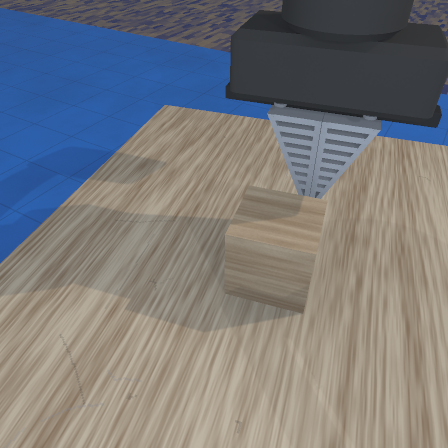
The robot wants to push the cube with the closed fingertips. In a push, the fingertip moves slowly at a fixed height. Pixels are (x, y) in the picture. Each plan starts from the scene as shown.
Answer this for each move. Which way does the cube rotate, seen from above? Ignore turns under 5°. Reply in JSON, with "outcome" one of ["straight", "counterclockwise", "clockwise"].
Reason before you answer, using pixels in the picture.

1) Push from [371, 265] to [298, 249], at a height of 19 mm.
Center of mass: [275, 247]
The line of the push goes through the center of mass.
That leaves almost no lever to turn it.
Answer: {"outcome": "straight"}

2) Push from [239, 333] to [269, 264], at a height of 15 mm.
Center of mass: [275, 247]
The line of the push goes through the center of mass.
That leaves almost no lever to turn it.
Answer: {"outcome": "straight"}

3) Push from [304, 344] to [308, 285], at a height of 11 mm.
Center of mass: [275, 247]
Looking along the push, its line passes 15 mm right of the center of mass.
Pushing on the right turns it counterclockwise.
Answer: {"outcome": "counterclockwise"}
